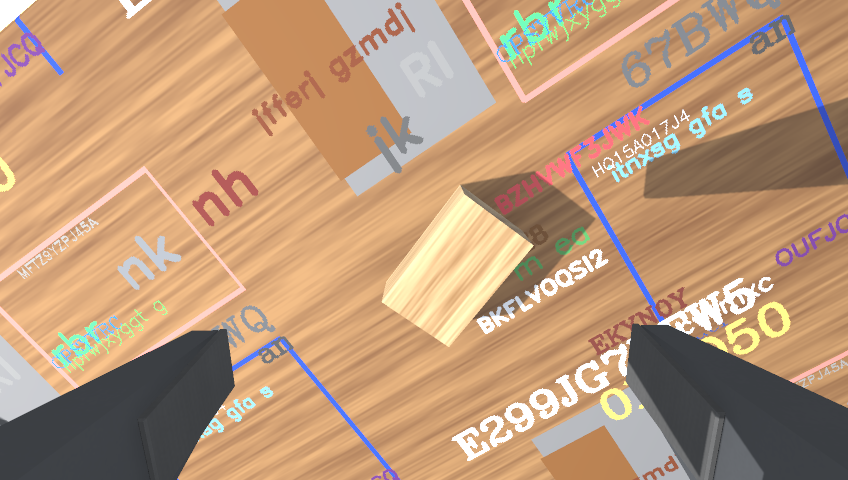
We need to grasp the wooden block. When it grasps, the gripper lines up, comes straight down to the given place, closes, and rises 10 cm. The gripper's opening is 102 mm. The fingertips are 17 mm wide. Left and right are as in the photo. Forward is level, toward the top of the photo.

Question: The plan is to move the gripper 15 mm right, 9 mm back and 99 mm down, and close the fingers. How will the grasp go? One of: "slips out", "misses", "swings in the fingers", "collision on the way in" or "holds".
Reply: holds

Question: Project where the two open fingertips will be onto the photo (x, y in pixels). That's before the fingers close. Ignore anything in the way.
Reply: (350, 265) and (570, 262)
